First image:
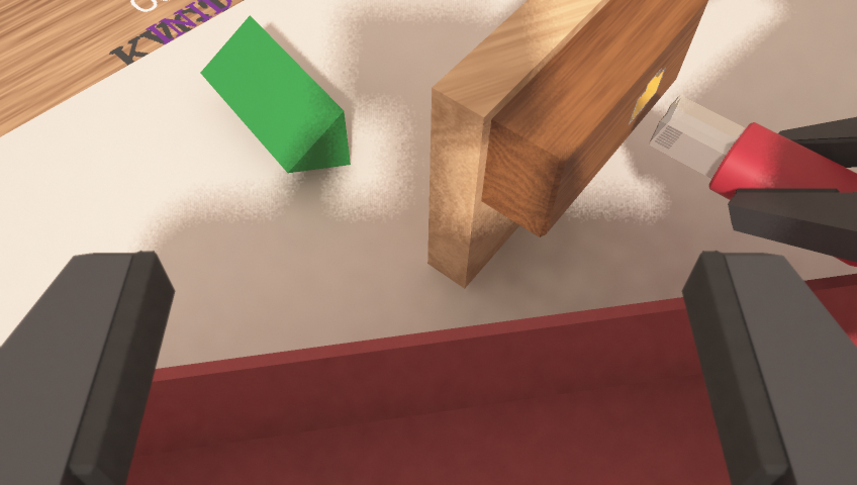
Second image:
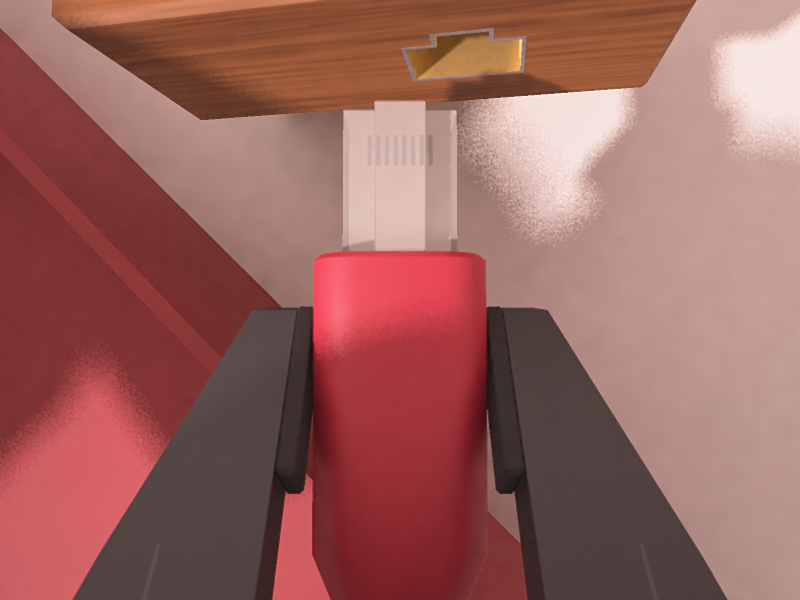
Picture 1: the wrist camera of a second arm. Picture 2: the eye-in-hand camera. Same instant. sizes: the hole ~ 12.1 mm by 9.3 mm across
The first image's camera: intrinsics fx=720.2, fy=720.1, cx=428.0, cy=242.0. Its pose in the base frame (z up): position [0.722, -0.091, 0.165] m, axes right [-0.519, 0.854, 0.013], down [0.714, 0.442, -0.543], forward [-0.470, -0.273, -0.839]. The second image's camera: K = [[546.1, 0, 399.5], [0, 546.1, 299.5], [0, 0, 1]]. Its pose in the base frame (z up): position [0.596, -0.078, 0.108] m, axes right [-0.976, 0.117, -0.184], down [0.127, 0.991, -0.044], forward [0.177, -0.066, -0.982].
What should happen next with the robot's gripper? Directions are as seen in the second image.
Twist the held object 11° counterclockwise, as seen from its tail end. Shift the held object 7 mm right and 2 mm farther from the camera. Then slide it straight in.
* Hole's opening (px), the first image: (647, 95)
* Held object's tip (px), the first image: (665, 120)
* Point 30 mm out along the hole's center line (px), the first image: (772, 160)
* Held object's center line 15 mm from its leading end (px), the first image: (729, 154)
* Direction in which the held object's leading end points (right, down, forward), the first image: [-0.79, -0.52, 0.33]
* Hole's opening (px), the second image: (465, 60)
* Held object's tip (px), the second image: (400, 119)
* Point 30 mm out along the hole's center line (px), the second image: (466, 329)
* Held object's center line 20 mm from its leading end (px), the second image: (400, 304)
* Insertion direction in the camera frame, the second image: [0.00, -1.00, 0.04]
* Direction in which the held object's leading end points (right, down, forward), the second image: [0.00, -1.00, 0.04]
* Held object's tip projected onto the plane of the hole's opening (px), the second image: (400, 54)
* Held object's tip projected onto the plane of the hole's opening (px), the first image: (635, 104)
